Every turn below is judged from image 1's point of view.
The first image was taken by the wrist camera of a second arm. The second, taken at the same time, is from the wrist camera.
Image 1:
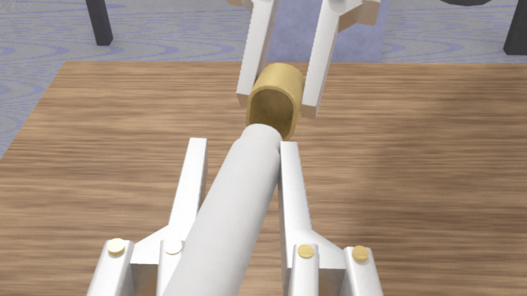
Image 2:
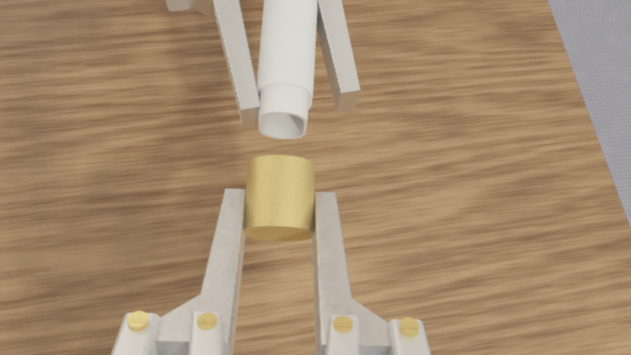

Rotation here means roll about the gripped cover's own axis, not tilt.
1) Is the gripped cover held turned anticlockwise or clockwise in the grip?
clockwise
